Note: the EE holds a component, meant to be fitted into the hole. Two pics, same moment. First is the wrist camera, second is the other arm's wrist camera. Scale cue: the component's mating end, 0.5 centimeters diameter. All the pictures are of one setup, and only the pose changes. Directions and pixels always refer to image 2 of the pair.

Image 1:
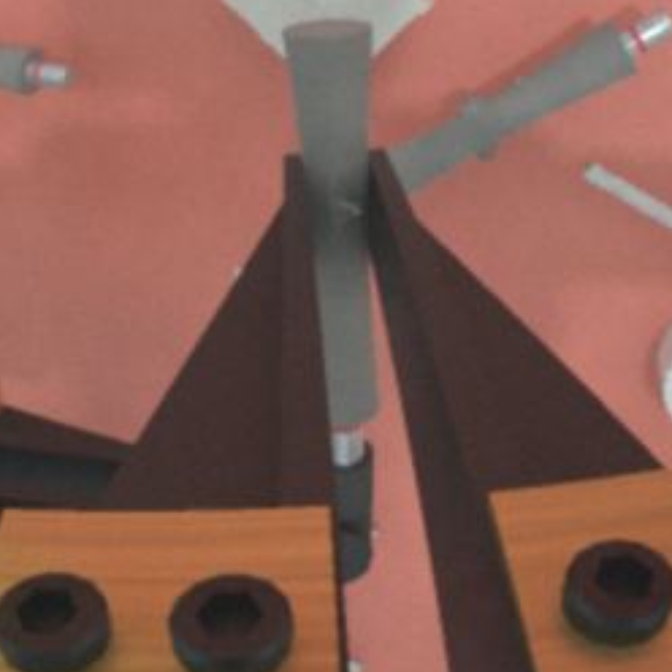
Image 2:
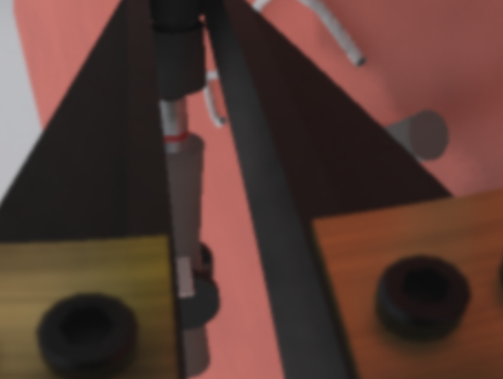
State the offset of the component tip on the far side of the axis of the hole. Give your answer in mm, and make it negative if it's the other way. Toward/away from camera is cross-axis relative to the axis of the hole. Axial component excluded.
-0.3

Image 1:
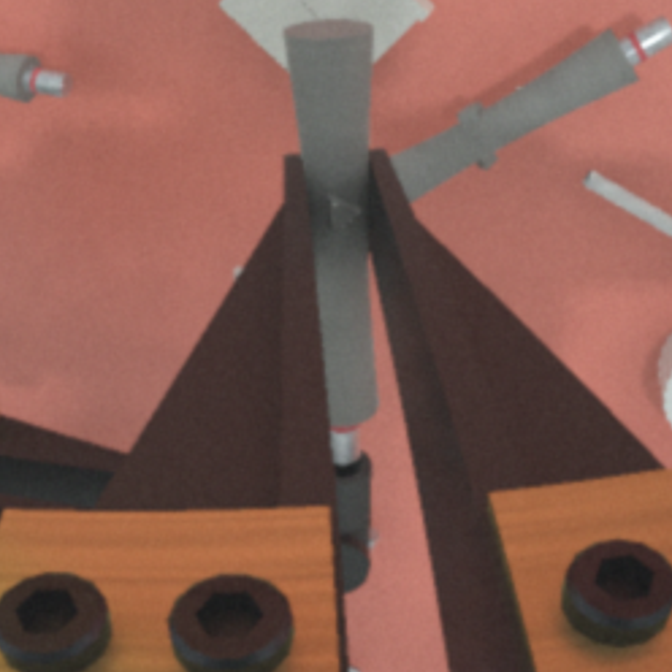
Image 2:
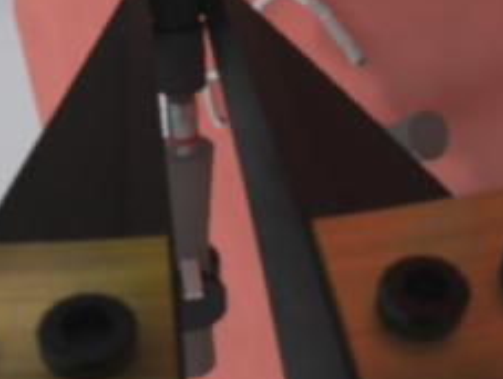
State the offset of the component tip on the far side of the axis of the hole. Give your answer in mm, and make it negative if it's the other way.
0.0

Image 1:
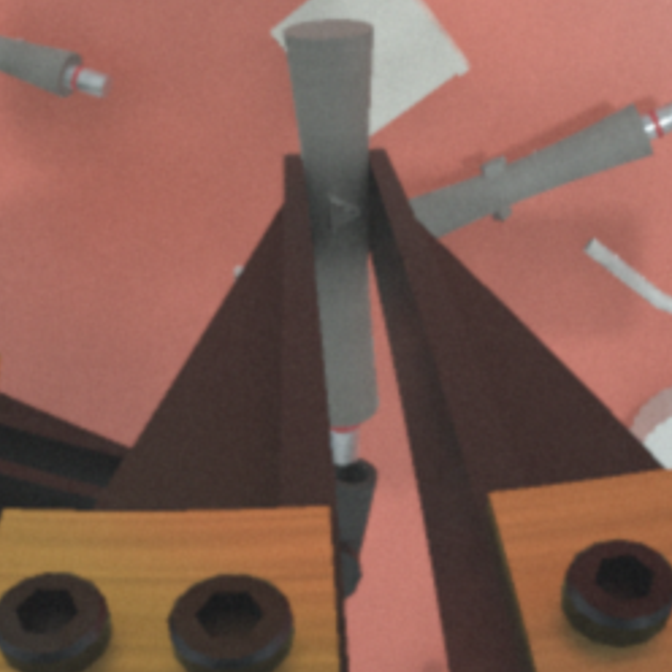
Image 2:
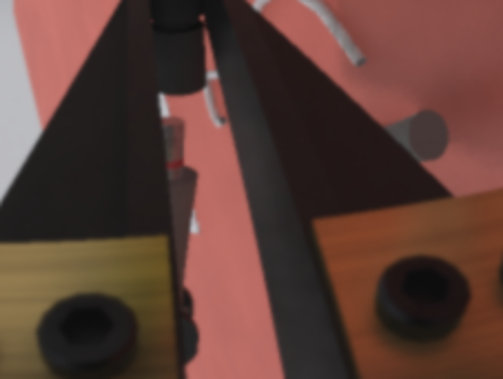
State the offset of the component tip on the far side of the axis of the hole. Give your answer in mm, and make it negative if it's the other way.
-2.1
